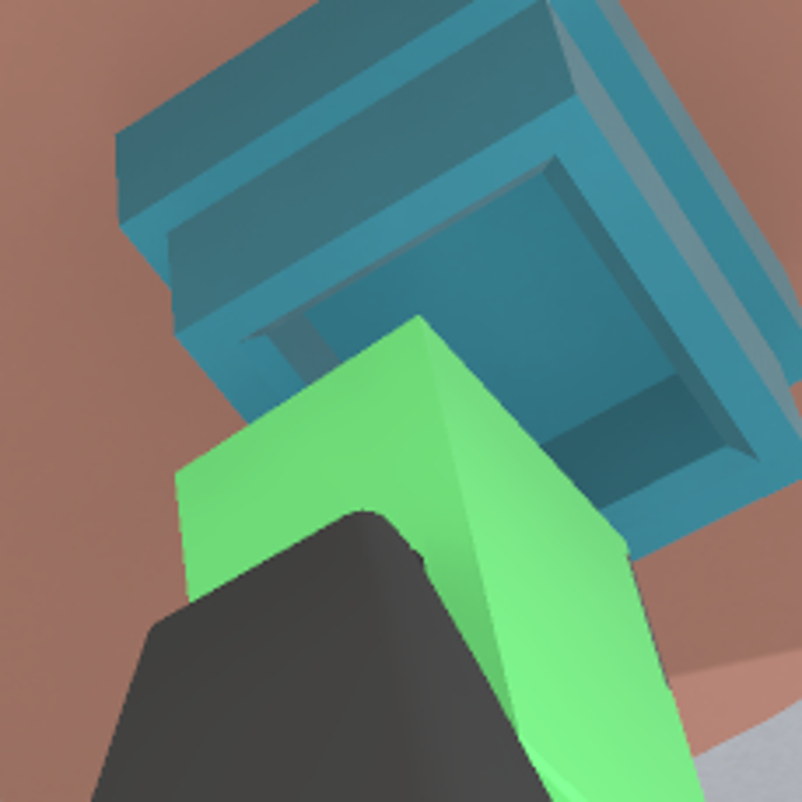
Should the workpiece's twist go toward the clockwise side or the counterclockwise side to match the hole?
clockwise
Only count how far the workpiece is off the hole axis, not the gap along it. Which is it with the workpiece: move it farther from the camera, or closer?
Move it closer to the camera, 3.4 mm.
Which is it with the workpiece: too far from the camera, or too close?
Too far from the camera, 3.4 mm.
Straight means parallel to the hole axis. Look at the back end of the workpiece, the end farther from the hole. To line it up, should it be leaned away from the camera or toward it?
Toward it
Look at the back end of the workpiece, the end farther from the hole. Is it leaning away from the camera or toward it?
Away
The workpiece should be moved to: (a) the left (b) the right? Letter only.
b
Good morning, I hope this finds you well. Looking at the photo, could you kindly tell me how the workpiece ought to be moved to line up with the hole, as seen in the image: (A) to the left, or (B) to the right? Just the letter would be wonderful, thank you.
B
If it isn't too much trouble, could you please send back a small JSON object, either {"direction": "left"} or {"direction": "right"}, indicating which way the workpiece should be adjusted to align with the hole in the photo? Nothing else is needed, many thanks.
{"direction": "right"}
